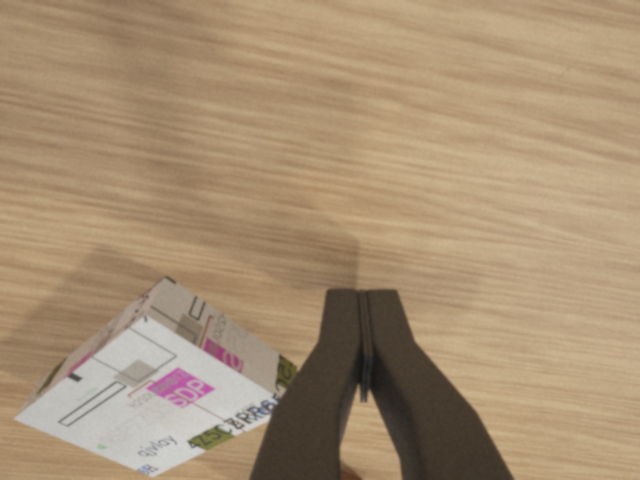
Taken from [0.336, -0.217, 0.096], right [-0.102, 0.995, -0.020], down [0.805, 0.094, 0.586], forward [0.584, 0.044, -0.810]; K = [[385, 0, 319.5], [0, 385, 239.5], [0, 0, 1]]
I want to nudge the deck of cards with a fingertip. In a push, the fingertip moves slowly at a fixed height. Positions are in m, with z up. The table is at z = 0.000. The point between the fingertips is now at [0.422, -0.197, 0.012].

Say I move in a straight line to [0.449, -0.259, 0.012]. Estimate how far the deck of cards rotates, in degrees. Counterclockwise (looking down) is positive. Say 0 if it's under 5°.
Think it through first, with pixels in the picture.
The push goes from [360, 313] to [168, 350].
In the picture, it goes mostly left.
The center of mass is at [158, 392]. Projected to the push's height, it's at [155, 400].
The push's line passes above the center of mass.
Pushing left, above the center of mass, turns it counterclockwise.
Answer: 18
